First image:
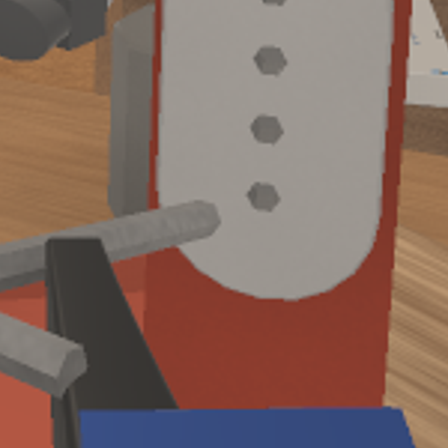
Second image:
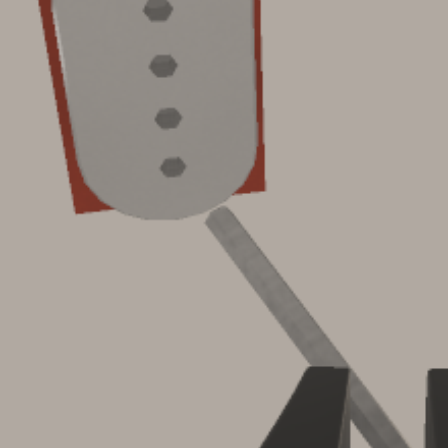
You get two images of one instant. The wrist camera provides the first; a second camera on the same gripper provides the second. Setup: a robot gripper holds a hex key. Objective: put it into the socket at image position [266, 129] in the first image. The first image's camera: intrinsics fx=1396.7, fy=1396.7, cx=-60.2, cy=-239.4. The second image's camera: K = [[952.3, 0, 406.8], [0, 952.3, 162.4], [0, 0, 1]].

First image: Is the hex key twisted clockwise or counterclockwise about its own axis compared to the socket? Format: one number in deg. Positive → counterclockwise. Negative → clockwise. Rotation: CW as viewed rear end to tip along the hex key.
0.5

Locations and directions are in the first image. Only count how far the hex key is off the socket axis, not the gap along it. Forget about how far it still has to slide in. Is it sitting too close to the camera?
Yes

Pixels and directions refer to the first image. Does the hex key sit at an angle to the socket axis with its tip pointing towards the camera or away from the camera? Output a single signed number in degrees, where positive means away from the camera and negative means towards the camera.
12.3

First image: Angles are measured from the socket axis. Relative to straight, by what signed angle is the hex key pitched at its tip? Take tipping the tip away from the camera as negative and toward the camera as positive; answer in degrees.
-12.3°

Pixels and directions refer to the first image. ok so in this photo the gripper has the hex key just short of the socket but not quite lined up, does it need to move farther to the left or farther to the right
farther to the right

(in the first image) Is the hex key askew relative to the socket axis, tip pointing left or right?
right

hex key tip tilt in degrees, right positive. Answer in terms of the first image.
25.3
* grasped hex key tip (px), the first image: (206, 217)
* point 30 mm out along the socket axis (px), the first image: (236, 269)
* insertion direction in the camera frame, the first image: [0.31, -0.17, 0.93]
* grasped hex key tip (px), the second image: (216, 215)
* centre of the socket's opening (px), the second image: (163, 66)
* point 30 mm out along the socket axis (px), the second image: (187, 202)
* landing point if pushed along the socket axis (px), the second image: (189, 87)
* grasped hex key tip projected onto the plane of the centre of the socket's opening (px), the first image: (239, 95)
